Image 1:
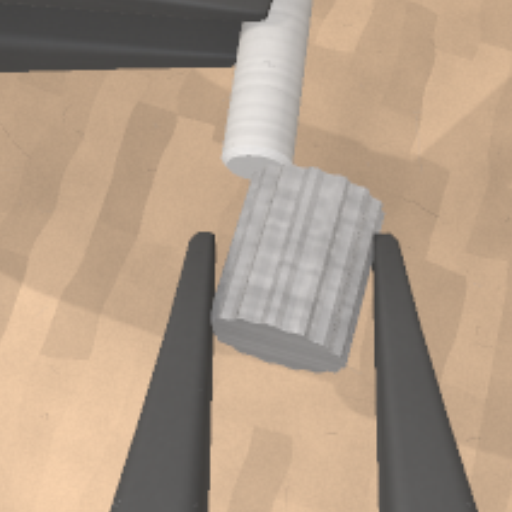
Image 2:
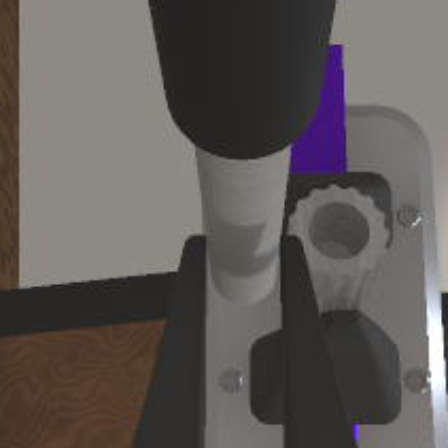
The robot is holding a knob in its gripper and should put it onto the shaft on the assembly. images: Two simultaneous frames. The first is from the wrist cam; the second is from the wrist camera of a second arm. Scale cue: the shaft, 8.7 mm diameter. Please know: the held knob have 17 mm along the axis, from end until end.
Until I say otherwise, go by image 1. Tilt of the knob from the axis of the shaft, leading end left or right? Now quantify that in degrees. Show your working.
Leading end at [318, 195]
10 mm back along its center line: [293, 283]
If it were straight, that would be at [308, 285]
The difference has a component of 15.3 px left
At about 9.79 px/mm, that's 15.3 / 9.79 = 1.6 mm
Its rear end leans asin(1.6 / 10) = 9° that way, so its leading end points right
Final answer: Right, 9°

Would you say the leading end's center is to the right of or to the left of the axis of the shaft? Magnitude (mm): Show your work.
Leading end at [318, 195], shaft at [256, 168]
Gap along the axis ≈ 8.8 mm
Pushed straight on, it lands at [326, 122]
Its miss has a component of 63.6 px right
Scale that way ≈ 8.69 px/mm
Offset = 63.6 / 8.69 = 7.3 mm
Final answer: Right, 7.3 mm

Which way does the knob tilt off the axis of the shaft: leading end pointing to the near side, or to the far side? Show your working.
If it were straight, the knob would be seen about 66° from end-on
It's seen about 69° from end-on
Its rear end leans 69 - 66 = 3° to the far side, so its leading end points to the near side
Final answer: Near side

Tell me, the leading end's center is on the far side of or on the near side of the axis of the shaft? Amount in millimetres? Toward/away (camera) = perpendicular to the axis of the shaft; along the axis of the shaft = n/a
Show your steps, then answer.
Image 1: leading end at [318, 195], shaft at [256, 168]
Image 2: leading end at [338, 230], shaft at [243, 273]
Let g be the gap along the axis, d the offset away from image 1's camera, and s the offset to the right in image 1
s ≈ 7.3 mm
In image 1 it looks 2.0 mm out along the axis: 0.91 g + 0.42 d - 0.01 s = 2.0
In image 2 it looks 13.8 mm across the axis (right is positive): -1.0 d - 0.06 s = 13.8
Solving: g = 8.8 mm, d = -14.2 mm
Final answer: Near side, 14.2 mm

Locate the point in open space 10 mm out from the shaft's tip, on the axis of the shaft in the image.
[245, 246]

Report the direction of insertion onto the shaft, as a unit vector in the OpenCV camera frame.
[0.12, -0.85, 0.52]

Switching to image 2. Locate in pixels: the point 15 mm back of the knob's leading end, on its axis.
[328, 269]

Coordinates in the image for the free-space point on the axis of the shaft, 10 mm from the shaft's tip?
[243, 288]

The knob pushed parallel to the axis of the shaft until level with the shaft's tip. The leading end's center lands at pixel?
[343, 213]
